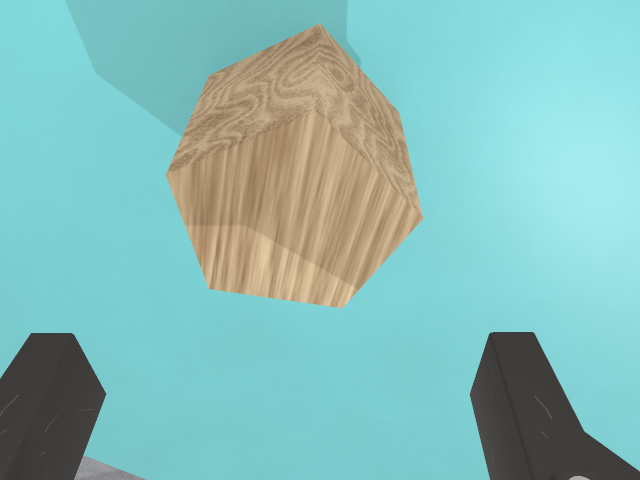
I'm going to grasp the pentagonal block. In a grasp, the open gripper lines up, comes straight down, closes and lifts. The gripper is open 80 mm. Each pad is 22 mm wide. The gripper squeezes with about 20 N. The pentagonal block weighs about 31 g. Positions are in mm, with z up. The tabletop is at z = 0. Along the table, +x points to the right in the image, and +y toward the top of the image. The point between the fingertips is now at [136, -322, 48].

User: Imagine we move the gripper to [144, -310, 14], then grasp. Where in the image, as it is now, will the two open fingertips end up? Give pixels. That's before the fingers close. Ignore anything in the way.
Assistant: [161, 219] and [490, 217]

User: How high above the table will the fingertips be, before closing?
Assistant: 14 mm

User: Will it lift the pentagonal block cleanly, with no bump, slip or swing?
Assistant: Yes.
